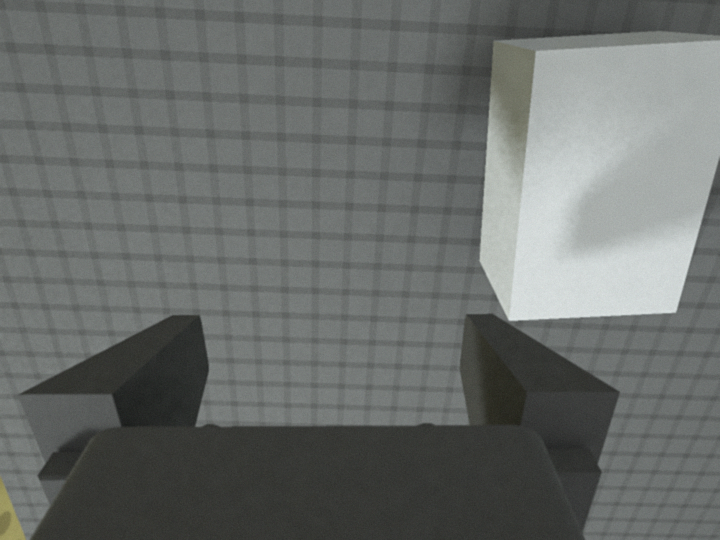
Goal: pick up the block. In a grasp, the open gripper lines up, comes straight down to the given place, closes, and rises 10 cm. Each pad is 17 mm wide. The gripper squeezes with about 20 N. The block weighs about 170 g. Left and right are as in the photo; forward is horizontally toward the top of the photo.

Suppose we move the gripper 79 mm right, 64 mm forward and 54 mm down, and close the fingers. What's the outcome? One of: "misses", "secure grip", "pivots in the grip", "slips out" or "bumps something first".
secure grip

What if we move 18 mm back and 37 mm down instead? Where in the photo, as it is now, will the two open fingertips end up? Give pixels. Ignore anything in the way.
(241, 323) and (437, 322)

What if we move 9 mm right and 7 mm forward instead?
(237, 317) and (501, 317)

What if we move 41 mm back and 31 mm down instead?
(244, 385) and (435, 385)
